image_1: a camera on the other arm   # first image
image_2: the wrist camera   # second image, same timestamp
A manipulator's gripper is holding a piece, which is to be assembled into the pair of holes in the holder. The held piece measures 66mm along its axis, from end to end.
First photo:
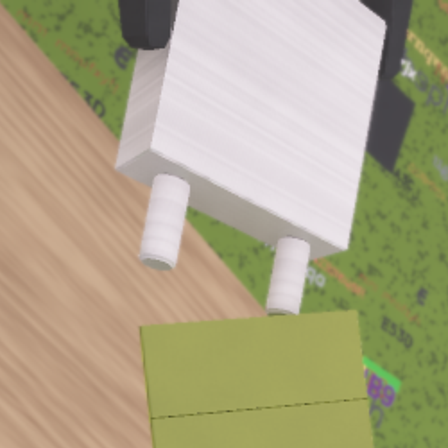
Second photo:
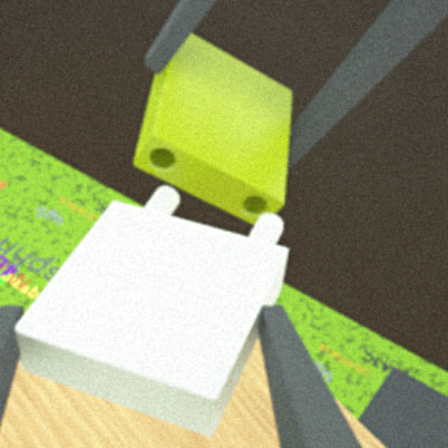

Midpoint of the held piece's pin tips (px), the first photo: [222, 292]
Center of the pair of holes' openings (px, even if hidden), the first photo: [247, 326]
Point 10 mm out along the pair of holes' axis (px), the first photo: [241, 275]
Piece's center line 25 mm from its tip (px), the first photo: [245, 168]
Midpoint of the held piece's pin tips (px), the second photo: [218, 209]
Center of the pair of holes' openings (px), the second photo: [209, 184]
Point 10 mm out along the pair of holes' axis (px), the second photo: [205, 210]
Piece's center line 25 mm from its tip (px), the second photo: [183, 266]
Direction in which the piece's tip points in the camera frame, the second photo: [0.40, -0.69, 0.61]
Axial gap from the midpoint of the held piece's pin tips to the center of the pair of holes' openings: 6.9 mm
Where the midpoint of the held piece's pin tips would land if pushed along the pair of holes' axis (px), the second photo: [221, 190]
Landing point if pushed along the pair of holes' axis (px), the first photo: [226, 328]

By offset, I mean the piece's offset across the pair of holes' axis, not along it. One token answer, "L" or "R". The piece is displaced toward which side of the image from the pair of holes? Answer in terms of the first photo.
L

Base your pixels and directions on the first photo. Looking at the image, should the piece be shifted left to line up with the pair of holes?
No

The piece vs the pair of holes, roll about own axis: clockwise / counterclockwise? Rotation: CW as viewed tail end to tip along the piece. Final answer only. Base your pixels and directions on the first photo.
Counterclockwise

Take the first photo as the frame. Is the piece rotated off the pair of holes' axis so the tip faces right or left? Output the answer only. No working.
Left

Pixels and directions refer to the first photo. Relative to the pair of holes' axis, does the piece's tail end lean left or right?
Right

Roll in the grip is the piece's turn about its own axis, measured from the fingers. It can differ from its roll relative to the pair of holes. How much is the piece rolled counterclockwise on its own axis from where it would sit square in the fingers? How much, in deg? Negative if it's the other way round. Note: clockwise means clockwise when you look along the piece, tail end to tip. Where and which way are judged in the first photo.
-1

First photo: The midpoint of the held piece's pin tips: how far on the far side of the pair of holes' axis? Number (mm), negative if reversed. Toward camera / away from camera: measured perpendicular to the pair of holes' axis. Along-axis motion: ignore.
-0.3

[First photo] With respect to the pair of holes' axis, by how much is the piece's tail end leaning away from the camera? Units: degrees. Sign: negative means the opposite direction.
2

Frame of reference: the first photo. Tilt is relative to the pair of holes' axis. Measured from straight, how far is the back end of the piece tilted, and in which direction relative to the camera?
2°, away from the camera
